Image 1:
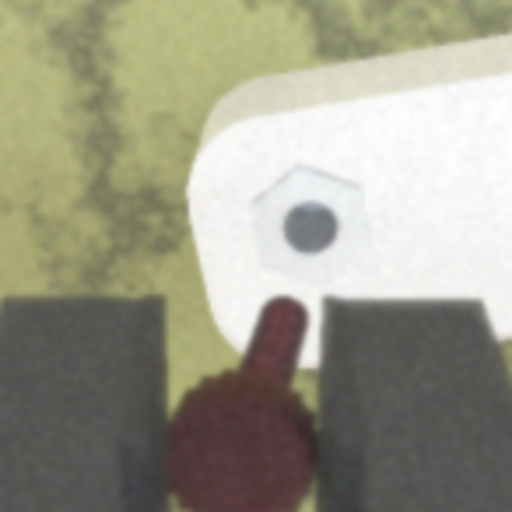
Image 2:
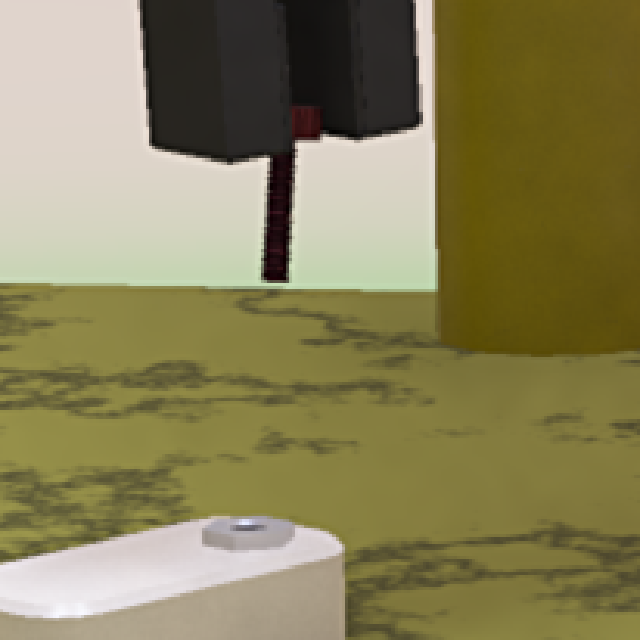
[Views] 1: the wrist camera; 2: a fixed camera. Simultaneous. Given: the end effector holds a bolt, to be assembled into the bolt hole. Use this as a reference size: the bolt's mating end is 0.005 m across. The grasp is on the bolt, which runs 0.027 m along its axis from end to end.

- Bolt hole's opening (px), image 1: x=310, y=230
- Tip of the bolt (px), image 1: x=284, y=317
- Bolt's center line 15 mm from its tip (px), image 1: x=260, y=392
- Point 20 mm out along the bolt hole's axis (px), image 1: x=307, y=297
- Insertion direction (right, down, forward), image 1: [0.04, -0.44, 0.89]
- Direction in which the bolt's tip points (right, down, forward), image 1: [0.15, -0.44, 0.88]
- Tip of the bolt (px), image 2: x=274, y=281
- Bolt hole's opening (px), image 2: x=248, y=525
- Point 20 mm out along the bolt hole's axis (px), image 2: x=245, y=404
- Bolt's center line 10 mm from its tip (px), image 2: x=278, y=217
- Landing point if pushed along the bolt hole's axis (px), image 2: x=280, y=531
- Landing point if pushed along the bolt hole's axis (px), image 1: x=296, y=173
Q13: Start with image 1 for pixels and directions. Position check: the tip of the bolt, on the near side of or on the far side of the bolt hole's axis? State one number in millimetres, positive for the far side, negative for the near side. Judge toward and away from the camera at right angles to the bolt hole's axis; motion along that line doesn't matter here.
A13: -6.9
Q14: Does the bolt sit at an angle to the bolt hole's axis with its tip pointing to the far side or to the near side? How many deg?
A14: Near side, 1°
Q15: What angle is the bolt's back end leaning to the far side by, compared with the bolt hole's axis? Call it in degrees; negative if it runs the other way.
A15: +1
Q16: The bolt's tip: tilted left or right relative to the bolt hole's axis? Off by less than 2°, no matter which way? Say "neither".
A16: Right
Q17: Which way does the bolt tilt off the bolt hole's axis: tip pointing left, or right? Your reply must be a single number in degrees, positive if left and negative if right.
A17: -6
